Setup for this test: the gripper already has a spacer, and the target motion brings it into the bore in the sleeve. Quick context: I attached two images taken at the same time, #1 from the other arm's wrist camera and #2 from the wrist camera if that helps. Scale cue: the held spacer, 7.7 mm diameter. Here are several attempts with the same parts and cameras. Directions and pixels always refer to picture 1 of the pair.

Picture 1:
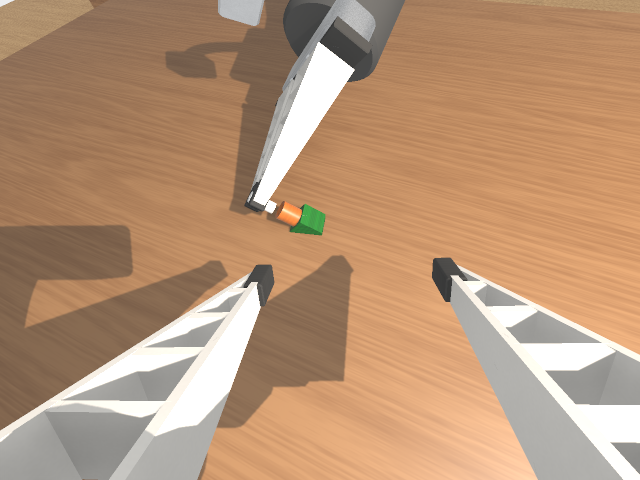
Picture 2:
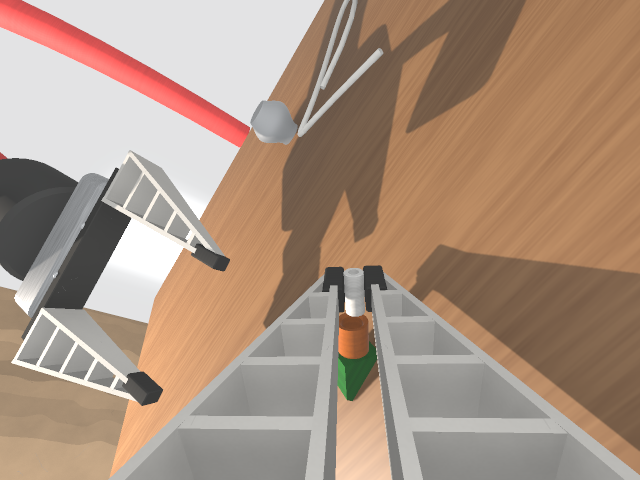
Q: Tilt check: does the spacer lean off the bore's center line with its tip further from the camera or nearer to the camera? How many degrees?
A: 0°
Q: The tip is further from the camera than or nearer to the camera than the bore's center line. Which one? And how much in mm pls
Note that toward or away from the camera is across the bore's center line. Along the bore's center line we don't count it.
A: further, 1.4 mm

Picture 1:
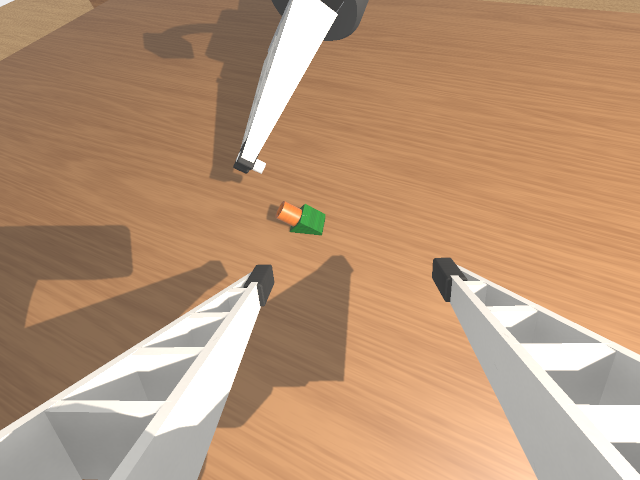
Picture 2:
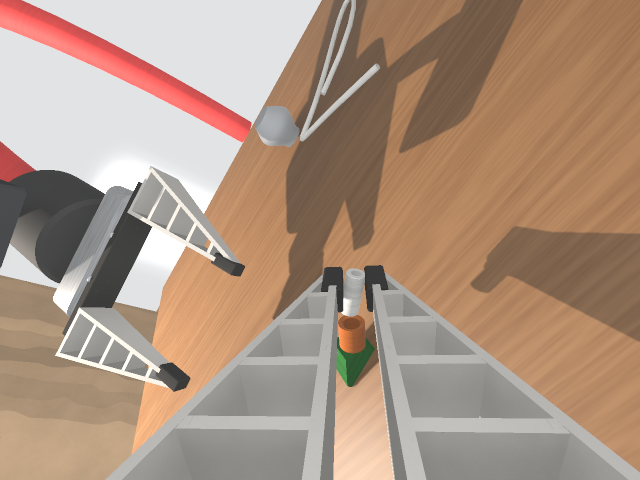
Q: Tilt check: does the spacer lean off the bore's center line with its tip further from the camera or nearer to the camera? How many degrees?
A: nearer, 12°

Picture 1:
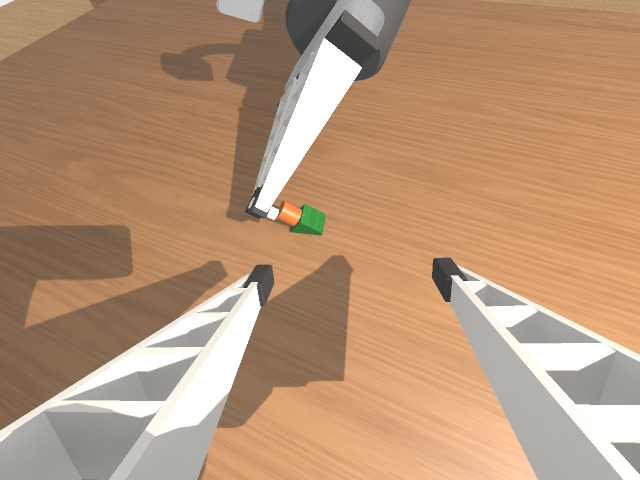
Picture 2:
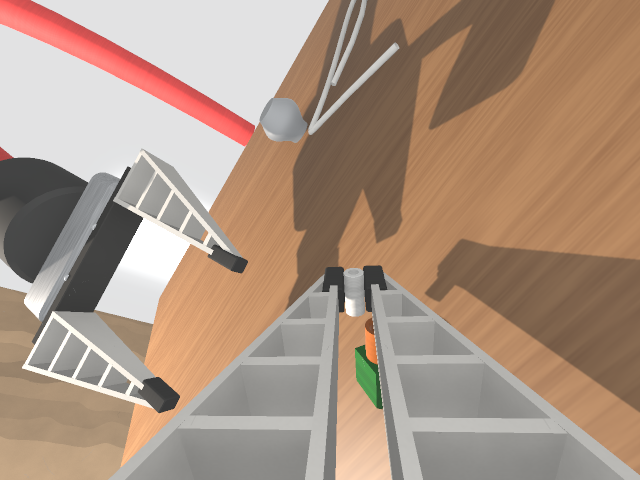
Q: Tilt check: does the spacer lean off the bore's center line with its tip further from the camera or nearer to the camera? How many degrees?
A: 0°
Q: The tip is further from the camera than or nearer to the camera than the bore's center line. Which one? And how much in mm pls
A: nearer, 10.7 mm
